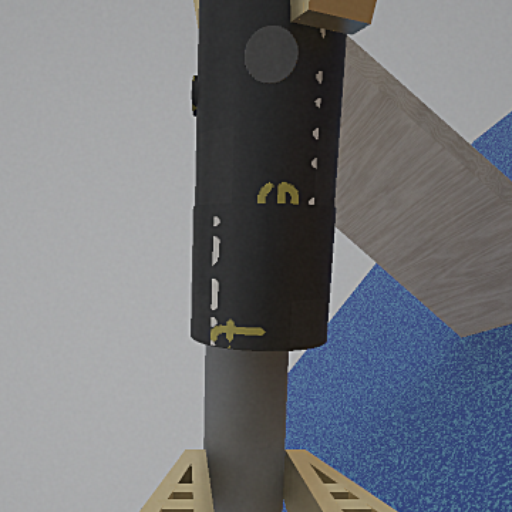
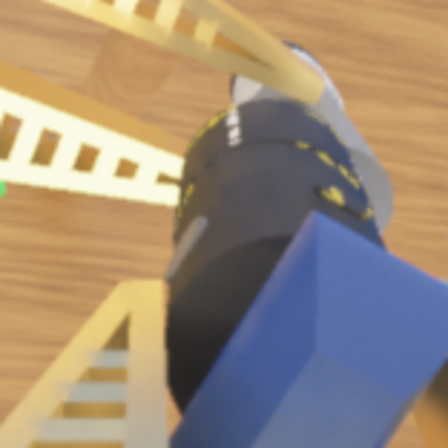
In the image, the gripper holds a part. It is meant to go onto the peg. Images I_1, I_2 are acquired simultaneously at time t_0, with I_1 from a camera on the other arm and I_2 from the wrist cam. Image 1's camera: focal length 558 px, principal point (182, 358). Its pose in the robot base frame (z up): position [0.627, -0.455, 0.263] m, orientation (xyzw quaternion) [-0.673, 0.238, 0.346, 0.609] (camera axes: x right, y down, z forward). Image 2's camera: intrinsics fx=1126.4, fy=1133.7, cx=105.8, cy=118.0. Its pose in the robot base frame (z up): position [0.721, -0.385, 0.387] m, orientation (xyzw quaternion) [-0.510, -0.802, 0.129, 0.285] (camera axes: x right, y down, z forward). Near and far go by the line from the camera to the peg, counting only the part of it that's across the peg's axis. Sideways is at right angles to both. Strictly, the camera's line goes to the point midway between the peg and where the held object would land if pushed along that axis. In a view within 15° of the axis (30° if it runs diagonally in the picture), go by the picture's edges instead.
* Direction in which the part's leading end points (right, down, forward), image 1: [-0.02, 0.98, 0.21]
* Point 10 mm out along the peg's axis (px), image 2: (345, 225)
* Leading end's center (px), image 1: (257, 338)

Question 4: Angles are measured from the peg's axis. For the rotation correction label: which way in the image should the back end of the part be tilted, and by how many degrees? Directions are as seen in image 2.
Right, 3°
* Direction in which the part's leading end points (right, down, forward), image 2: [0.10, -0.23, 0.97]
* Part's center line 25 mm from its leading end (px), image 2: (273, 238)

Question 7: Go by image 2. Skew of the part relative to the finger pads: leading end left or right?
Right

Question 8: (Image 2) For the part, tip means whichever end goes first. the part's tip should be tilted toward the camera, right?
yes

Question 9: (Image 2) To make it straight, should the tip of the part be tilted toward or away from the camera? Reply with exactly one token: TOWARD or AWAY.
TOWARD

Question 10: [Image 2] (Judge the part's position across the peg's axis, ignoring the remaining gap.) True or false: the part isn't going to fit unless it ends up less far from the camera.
False
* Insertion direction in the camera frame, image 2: [0.04, -0.25, 0.97]
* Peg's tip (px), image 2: (334, 203)
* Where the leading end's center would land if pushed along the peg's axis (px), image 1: (257, 343)
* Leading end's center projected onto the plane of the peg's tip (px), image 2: (265, 181)
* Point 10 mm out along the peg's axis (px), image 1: (248, 290)
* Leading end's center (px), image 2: (266, 183)
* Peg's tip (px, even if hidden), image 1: (247, 337)
